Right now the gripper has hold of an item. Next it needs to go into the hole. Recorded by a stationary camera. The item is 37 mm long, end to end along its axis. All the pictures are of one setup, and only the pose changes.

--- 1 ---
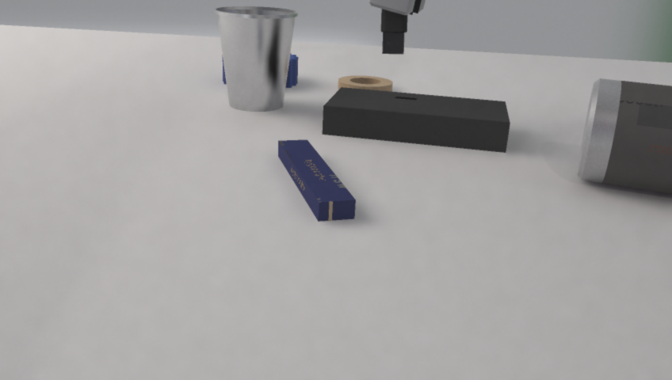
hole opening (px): x=405, y=98
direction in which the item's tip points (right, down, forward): [-0.02, 0.98, 0.20]

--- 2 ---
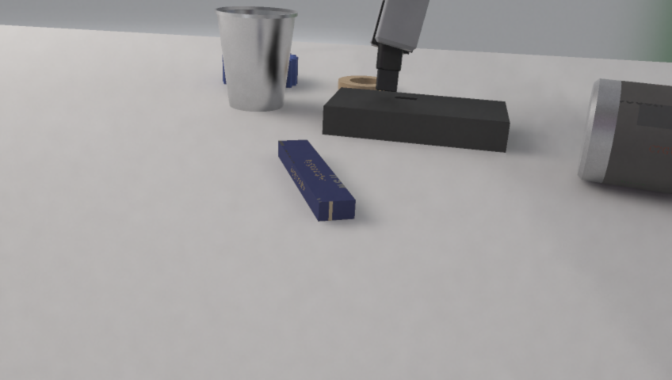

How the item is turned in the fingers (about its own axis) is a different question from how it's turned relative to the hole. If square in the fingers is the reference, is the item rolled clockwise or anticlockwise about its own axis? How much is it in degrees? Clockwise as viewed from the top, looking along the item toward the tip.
anticlockwise, 5.1 deg
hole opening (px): x=405, y=98
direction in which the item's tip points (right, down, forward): [-0.10, 0.99, 0.10]

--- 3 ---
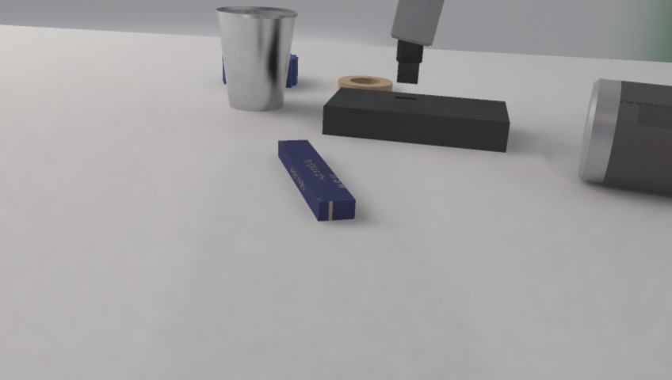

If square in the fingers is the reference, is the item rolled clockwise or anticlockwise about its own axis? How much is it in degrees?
0.0 deg
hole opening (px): x=405, y=98
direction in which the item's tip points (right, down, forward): [-0.05, 0.93, 0.36]

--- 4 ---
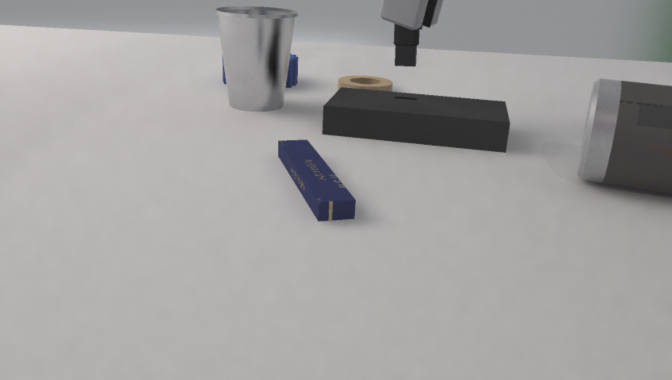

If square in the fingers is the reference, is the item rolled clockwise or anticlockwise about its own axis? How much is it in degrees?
anticlockwise, 15.3 deg
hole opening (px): x=405, y=98
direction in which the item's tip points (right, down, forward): [-0.02, 0.96, 0.27]

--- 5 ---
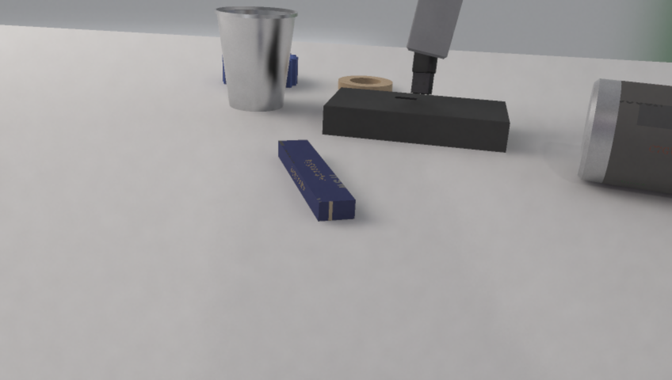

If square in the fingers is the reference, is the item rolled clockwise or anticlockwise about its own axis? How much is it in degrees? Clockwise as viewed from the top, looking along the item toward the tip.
clockwise, 30.1 deg
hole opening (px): x=405, y=98
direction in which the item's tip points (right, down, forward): [-0.11, 0.99, 0.10]

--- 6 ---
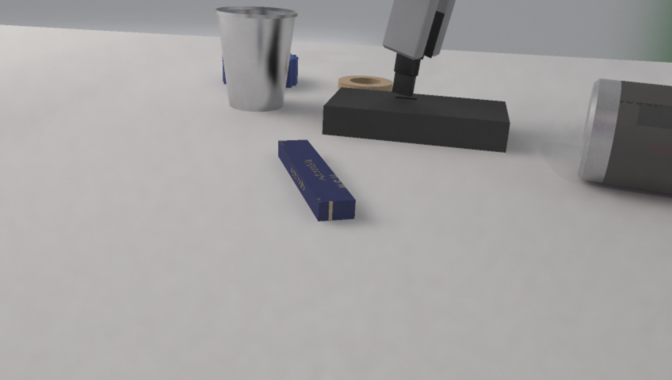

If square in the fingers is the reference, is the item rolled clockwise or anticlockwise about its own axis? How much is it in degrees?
anticlockwise, 7.7 deg
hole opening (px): x=405, y=98
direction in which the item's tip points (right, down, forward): [-0.13, 0.92, 0.37]

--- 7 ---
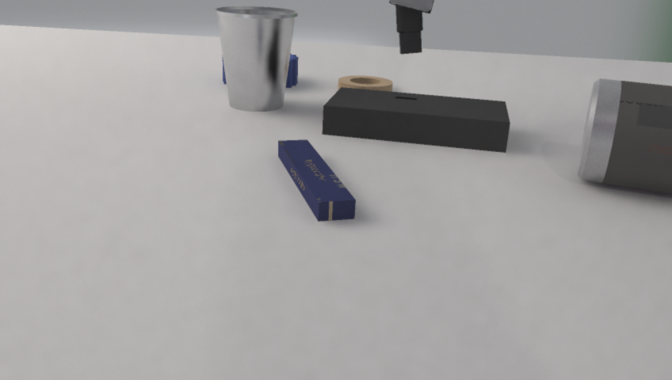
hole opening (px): x=405, y=98
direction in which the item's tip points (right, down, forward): [0.08, 0.96, 0.28]

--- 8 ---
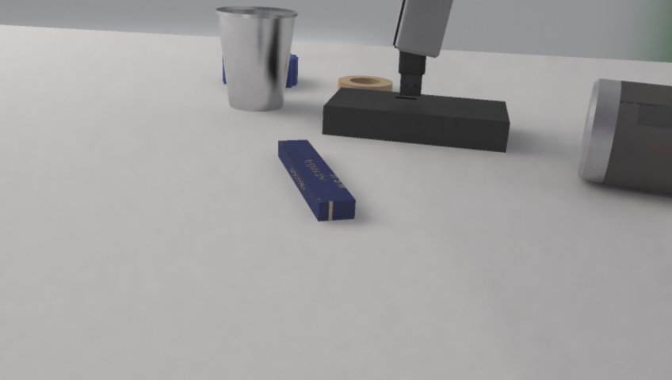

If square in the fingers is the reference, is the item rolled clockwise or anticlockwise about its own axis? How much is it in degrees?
clockwise, 8.0 deg
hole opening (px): x=405, y=98
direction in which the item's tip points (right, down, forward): [-0.03, 0.94, 0.33]
